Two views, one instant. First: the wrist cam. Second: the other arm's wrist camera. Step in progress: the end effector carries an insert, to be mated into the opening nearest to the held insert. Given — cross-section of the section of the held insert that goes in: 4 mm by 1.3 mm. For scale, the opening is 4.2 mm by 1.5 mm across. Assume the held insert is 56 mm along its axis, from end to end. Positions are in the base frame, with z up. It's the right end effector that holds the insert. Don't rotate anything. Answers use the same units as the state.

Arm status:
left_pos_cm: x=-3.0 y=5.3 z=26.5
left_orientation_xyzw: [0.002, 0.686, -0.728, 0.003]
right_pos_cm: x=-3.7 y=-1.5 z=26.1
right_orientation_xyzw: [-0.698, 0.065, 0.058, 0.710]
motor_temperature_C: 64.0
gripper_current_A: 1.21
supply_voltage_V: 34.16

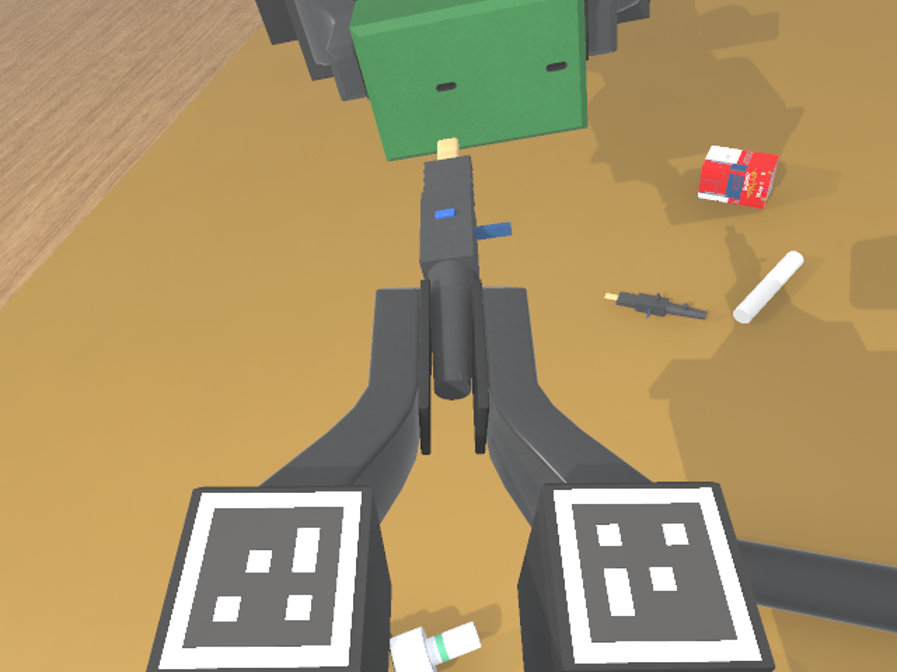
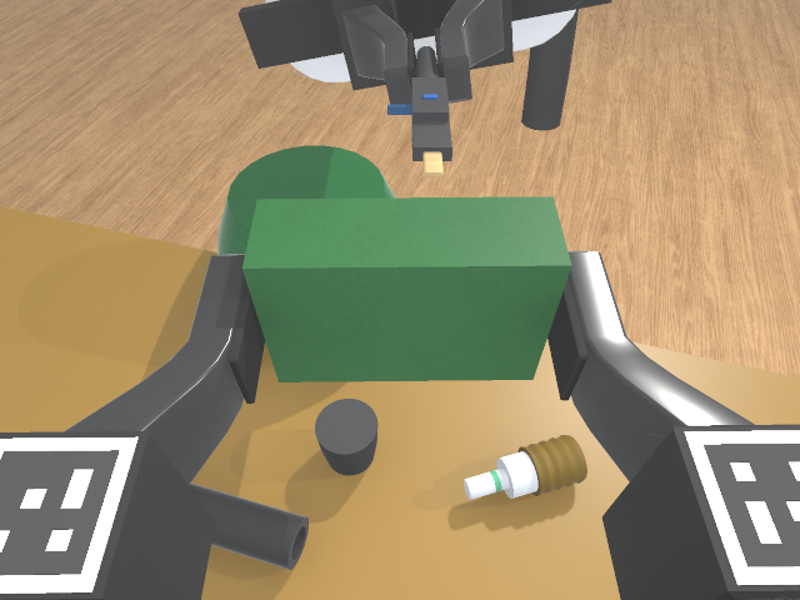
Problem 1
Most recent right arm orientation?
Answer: [-0.698, 0.065, 0.058, 0.710]
